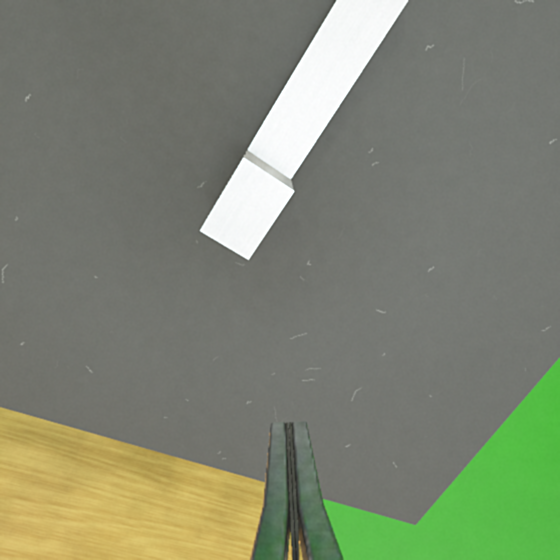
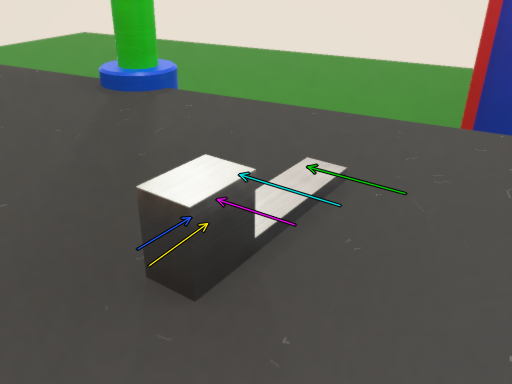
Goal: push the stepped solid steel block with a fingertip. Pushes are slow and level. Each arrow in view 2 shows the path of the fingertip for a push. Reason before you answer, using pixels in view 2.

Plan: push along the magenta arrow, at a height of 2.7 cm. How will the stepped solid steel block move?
Center of mass: (233, 213)
Path: (294, 224) to (217, 199)
Looking along the push, its line passes 0.7 cm left of the center of mass.
Pushing on the left turns it clockwise.
Answer: It slides, and turns clockwise by about 15° (seen from above).
